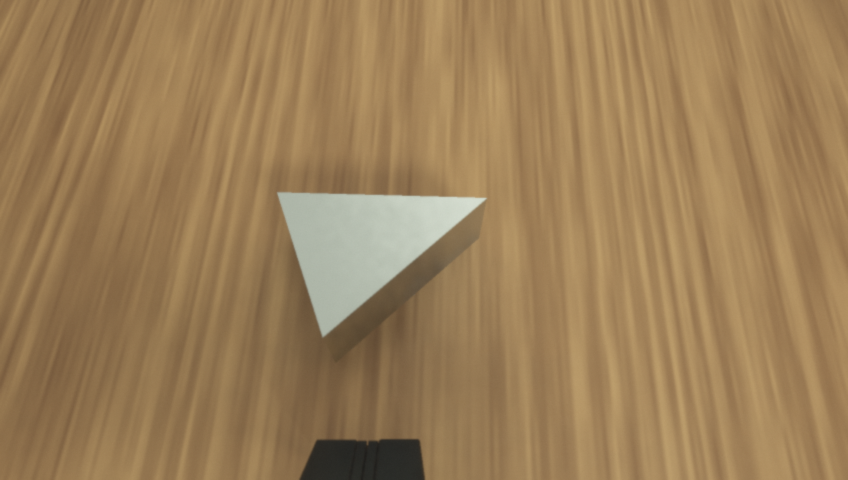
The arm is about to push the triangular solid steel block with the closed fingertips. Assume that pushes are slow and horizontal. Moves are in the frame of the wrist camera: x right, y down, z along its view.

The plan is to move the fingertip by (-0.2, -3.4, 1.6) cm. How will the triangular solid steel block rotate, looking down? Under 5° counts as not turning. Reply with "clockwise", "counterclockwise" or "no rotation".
clockwise

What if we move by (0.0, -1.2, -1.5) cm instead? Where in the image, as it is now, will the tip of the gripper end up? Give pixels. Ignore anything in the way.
(359, 427)
